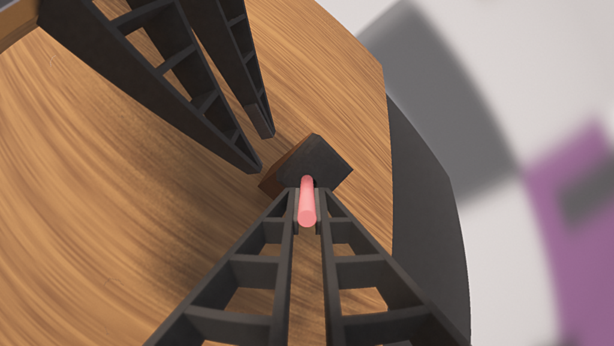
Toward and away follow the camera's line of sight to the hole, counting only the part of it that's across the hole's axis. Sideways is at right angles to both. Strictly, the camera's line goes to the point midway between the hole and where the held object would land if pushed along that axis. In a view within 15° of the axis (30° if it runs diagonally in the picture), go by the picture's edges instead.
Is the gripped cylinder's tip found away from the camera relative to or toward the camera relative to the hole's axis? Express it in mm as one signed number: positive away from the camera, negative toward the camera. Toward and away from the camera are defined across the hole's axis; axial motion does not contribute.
-4
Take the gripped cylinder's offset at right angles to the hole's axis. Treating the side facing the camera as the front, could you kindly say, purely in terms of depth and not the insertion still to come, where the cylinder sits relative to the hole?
In front of it
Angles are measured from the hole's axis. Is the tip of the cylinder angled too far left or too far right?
Too far right
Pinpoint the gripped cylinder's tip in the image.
[306, 180]
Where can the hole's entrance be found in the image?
[310, 185]
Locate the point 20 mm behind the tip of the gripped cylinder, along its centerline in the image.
[306, 192]
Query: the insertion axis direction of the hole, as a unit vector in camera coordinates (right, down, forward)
[-0.14, -0.22, 0.96]
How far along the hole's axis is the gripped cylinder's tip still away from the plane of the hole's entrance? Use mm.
3 mm
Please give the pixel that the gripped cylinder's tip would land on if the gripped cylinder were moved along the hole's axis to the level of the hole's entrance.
[306, 179]
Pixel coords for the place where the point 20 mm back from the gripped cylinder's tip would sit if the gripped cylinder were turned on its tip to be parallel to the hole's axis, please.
[313, 192]
